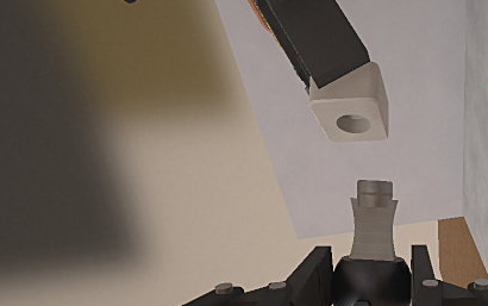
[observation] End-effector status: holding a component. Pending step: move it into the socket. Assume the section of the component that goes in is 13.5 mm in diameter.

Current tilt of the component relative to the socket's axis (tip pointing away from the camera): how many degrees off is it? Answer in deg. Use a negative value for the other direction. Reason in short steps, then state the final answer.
If it were straight, the component would be seen about 66° from end-on
It's seen about 87° from end-on
Its back end leans 87 - 66 = 21° away from the camera, so its tip points toward the camera
Answer: -21
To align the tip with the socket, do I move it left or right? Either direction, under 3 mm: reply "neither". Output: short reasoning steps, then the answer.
Tip at (375, 181), socket at (353, 124)
Gap along the axis ≈ 25.9 mm
Pushed straight in, it lands at (375, 120)
Its miss has a component of 22.0 px right
Scale that way ≈ 2.55 px/mm
Offset = 22.0 / 2.55 = 8.6 mm
Answer: left
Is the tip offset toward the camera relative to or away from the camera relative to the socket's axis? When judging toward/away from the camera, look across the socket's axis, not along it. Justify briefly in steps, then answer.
Tip at (375, 181), socket at (353, 124)
Gap along the axis ≈ 25.9 mm
Pushed straight in, it lands at (375, 120)
Its miss has a component of 6.1 px toward the camera
Scale that way ≈ 1.39 px/mm
Offset = 6.1 / 1.39 = 4.4 mm
Answer: toward
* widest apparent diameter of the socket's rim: 35 px
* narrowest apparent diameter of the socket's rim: 18 px
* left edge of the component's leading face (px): (358, 180)
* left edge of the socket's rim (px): (336, 123)
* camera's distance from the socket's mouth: 16.9 cm
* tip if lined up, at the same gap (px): (352, 184)
